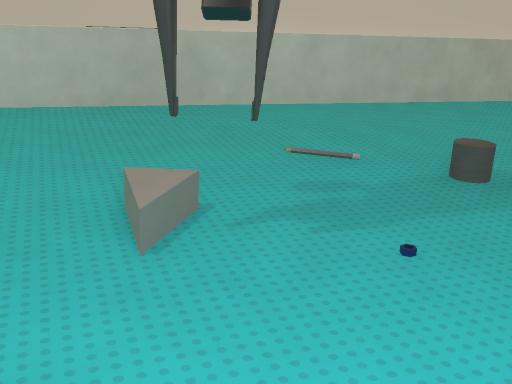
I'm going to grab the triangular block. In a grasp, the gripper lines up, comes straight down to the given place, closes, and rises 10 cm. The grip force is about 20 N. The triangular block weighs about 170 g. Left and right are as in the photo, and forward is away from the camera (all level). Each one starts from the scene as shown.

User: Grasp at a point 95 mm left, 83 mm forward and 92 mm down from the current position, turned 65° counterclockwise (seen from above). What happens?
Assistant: It slips out as the fingers close.

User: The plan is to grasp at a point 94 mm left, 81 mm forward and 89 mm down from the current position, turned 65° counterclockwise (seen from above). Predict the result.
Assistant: It slips out as the fingers close.

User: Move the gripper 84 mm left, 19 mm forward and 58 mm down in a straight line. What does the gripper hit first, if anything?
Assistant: Nothing

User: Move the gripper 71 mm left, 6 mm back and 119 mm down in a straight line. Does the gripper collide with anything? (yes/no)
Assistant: yes

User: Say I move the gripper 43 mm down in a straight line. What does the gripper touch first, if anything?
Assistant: Nothing

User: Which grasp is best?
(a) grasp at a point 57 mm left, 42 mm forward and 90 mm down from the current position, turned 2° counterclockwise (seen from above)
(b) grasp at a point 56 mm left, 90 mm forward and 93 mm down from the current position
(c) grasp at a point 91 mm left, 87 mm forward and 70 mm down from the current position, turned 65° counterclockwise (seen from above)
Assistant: (a)

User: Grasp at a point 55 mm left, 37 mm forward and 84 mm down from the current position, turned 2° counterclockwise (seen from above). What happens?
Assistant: It's held firmly, and lifts cleanly.

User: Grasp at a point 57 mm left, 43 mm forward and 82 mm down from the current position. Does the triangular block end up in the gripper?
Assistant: Yes

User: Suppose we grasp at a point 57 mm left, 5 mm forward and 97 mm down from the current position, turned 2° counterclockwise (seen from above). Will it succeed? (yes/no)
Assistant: yes

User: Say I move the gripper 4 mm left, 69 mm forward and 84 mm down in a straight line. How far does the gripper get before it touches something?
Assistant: About 91 mm
